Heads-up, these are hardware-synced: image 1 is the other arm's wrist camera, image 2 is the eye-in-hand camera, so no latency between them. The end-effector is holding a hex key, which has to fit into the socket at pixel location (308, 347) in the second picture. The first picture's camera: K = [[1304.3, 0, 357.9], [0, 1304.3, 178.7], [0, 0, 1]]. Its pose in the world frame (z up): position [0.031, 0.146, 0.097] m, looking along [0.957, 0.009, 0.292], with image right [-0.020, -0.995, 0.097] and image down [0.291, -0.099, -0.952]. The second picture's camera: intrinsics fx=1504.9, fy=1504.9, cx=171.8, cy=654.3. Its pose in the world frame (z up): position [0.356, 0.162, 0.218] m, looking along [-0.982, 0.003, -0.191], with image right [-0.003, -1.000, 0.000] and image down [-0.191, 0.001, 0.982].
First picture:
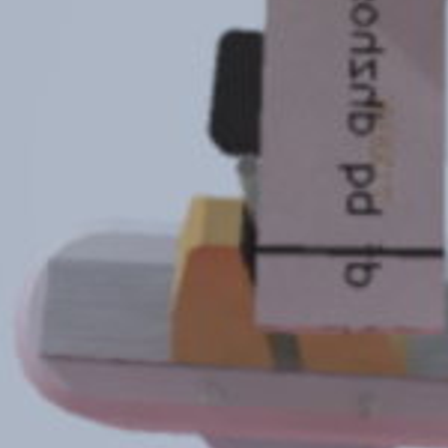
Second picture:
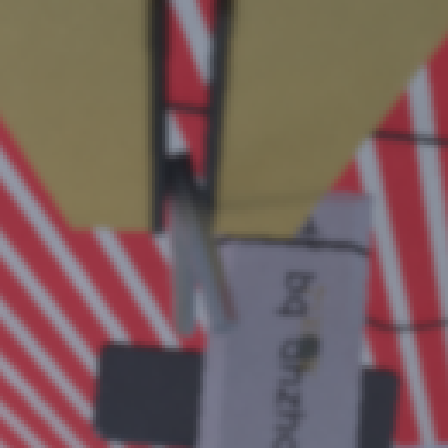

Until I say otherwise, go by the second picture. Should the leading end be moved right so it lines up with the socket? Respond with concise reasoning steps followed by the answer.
Leading end at (185, 326), socket at (308, 347)
Gap along the axis ≈ 1.4 mm
Pushed straight in, it lands at (185, 329)
Its miss has a component of 124.8 px left
Scale that way ≈ 8.02 px/mm
Offset = 124.8 / 8.02 = 15.6 mm
=> Yes
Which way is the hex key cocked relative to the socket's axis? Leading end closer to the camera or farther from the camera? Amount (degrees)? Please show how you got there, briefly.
If it were straight, the hex key would be seen about 16° from end-on
It's seen about 18° from end-on
Its back end leans 18 - 16 = 2° farther from the camera, so its leading end points closer to the camera
=> 2° closer
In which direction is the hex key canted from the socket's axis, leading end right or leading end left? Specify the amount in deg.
1° right
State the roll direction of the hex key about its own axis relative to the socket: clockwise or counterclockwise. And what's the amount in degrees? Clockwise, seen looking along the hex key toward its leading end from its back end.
Unclear from this view: somewhere between 14° counterclockwise and 42° counterclockwise. A closer look or another angle would help.
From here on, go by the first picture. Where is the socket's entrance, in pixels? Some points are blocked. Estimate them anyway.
(377, 157)
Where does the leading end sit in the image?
(247, 165)
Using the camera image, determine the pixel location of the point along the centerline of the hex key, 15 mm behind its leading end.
(254, 190)
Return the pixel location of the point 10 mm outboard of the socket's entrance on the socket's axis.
(375, 172)
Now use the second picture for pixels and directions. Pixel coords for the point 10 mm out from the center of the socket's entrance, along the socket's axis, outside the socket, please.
(316, 324)
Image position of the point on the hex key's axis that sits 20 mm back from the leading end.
(183, 267)
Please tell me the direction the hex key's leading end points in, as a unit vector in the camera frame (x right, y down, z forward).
[0.02, 0.11, 0.99]
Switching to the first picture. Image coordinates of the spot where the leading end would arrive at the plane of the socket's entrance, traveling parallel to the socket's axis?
(246, 163)
